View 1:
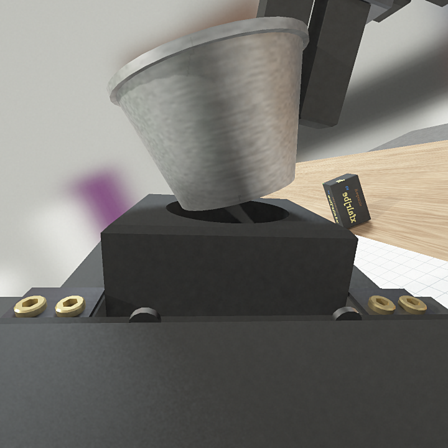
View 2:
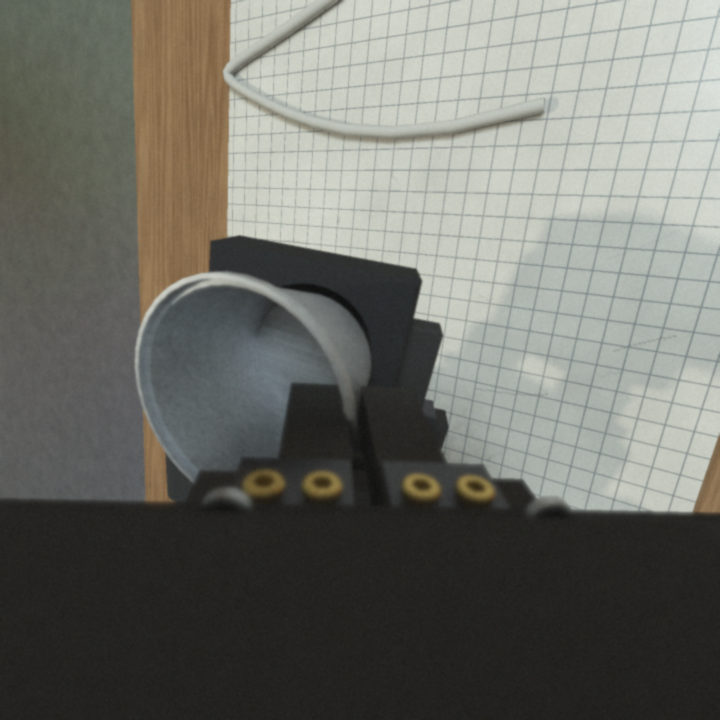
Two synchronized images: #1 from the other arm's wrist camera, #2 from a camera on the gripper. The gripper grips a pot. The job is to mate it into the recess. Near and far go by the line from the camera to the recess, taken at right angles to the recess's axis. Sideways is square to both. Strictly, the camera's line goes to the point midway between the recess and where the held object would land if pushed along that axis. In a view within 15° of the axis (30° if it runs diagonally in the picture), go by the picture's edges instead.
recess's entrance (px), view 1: (227, 208)
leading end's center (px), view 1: (236, 190)
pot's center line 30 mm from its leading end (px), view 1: (211, 90)
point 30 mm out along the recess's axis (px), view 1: (233, 109)
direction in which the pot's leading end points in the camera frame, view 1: [0.26, 0.92, 0.30]
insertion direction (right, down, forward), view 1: [-0.05, 0.97, 0.26]
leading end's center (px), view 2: (311, 356)
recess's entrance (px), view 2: (305, 348)
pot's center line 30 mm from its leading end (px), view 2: (247, 395)
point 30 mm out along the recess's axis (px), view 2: (282, 390)
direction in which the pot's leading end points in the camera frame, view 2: [0.38, -0.30, 0.88]
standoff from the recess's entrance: 5.9 mm
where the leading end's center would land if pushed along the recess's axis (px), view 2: (314, 350)
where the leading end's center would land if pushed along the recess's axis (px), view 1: (235, 208)

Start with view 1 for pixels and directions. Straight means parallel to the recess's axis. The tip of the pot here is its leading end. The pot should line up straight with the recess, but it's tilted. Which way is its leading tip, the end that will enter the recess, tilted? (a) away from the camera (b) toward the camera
a

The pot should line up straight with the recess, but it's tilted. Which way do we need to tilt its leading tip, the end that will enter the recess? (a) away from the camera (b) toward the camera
b

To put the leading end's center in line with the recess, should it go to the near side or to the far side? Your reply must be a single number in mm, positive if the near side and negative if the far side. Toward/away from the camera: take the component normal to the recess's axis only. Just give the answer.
0.5

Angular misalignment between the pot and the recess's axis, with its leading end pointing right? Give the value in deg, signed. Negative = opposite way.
18

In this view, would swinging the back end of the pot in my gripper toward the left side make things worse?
Yes
